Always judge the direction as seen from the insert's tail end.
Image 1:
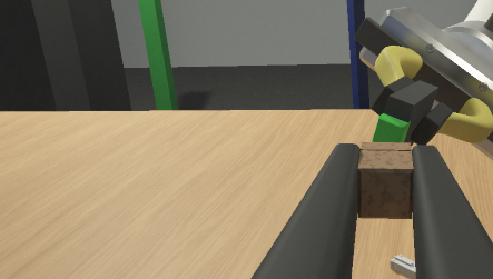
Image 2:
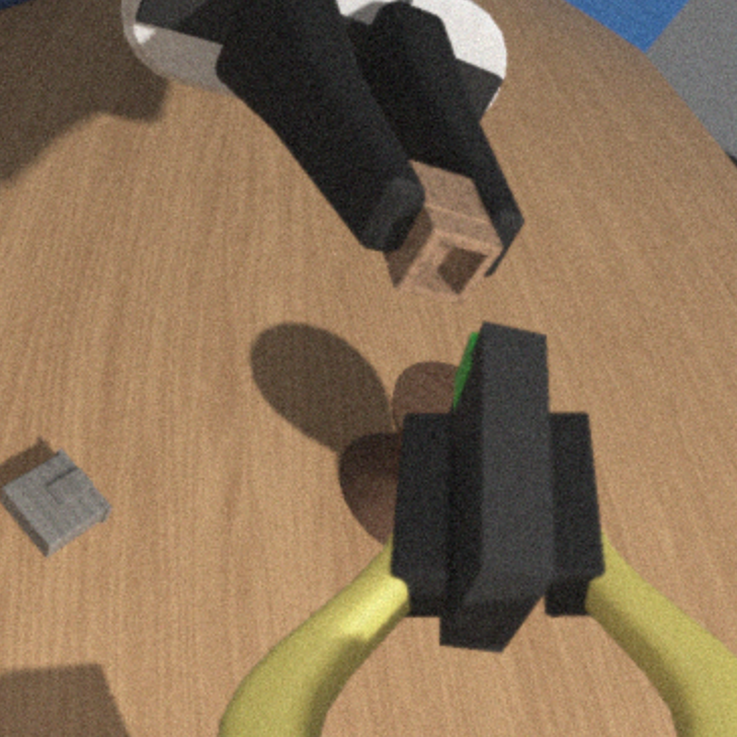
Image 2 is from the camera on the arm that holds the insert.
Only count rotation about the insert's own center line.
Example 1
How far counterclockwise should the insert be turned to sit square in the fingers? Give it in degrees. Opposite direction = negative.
+17
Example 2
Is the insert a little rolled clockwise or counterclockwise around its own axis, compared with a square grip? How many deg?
Clockwise, 17°
